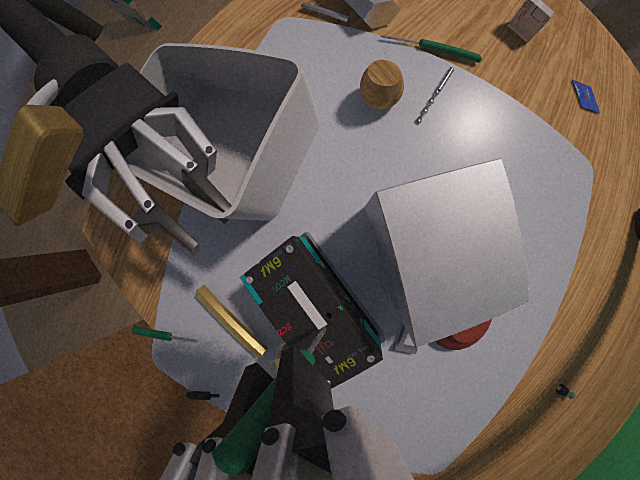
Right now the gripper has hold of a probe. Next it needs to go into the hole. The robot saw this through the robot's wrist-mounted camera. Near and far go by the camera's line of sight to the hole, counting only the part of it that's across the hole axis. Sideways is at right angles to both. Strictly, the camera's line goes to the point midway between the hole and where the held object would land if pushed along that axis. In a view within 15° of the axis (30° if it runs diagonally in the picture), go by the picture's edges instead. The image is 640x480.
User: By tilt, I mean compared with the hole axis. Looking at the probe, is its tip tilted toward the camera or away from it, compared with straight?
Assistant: toward
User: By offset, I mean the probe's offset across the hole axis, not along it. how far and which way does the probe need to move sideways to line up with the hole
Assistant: 1.1 mm left
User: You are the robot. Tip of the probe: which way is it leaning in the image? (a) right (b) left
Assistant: a
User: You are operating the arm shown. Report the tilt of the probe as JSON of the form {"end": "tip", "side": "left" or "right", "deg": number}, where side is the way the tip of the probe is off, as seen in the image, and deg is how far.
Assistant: {"end": "tip", "side": "right", "deg": 3}
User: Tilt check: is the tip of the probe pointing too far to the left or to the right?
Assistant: right
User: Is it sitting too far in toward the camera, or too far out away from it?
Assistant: Too far out away from it
